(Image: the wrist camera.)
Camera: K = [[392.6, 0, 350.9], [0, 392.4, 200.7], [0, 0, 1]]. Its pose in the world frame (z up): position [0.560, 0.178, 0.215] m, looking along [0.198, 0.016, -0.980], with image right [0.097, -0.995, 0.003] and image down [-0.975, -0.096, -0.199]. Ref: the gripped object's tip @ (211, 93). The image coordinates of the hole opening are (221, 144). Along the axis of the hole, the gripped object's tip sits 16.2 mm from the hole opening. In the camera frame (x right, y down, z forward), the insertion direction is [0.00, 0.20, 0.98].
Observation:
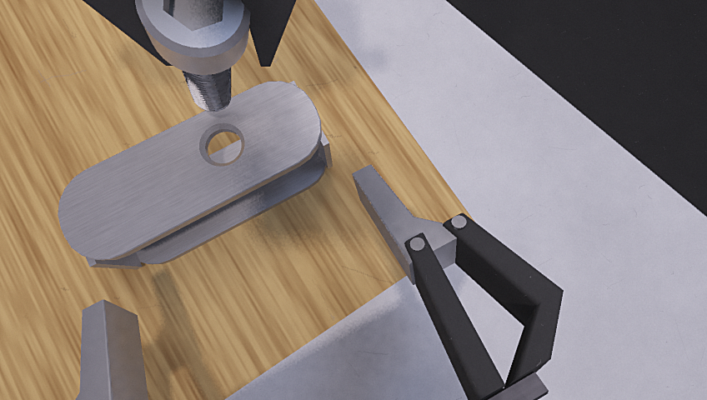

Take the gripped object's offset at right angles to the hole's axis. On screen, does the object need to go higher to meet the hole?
No
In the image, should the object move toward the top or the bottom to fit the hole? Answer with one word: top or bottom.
bottom
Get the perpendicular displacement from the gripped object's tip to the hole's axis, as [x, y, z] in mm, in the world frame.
[-16.2, -1.7, 0.0]
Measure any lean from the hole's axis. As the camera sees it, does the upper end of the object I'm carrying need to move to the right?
No
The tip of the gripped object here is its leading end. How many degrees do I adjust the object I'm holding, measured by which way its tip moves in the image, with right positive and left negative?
17°
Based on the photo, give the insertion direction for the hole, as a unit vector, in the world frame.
[0.00, 0.00, -1.00]
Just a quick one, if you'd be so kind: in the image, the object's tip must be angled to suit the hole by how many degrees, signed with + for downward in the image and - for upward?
+10°
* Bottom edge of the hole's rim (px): (220, 162)
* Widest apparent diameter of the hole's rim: 37 px
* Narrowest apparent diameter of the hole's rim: 34 px
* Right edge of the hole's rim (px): (240, 144)
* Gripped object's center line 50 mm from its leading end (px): (202, 45)
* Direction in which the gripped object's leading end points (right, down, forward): [-0.29, 0.01, 0.96]
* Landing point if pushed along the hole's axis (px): (224, 110)
